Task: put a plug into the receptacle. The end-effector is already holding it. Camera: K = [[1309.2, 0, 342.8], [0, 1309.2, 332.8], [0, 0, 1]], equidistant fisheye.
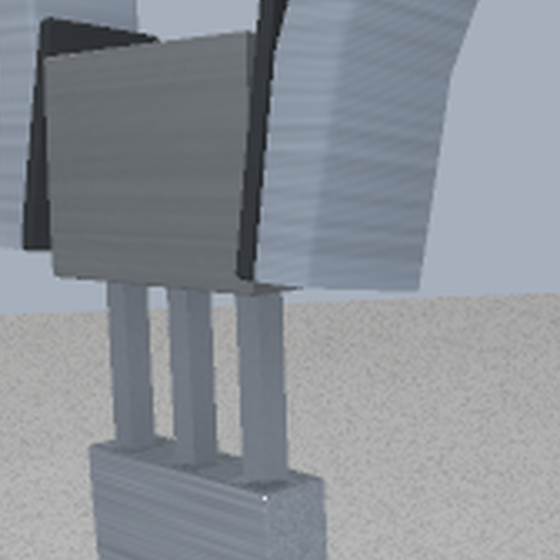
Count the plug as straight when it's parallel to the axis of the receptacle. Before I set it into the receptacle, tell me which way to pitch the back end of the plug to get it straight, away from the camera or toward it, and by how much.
Toward the camera by 2°

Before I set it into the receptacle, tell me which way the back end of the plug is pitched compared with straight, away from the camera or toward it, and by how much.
Away from the camera by 2°

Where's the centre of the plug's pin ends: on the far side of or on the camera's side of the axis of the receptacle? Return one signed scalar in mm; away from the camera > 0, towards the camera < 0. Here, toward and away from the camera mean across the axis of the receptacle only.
-1.2

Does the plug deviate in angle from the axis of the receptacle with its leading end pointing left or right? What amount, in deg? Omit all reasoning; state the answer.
left, 1 deg

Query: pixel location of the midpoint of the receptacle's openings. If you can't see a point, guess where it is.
[198, 460]

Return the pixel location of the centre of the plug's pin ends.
[196, 459]

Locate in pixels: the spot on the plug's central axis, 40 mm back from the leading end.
[182, 116]

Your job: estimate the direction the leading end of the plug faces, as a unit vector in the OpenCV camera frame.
[0.03, 0.99, 0.15]

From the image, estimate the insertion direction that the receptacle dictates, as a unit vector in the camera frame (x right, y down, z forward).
[0.04, 0.98, 0.19]

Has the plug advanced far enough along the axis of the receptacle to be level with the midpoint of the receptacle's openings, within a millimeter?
yes

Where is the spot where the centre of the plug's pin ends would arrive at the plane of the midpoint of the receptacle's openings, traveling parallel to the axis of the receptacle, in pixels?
[197, 463]

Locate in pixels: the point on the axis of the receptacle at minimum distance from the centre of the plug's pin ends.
[198, 457]
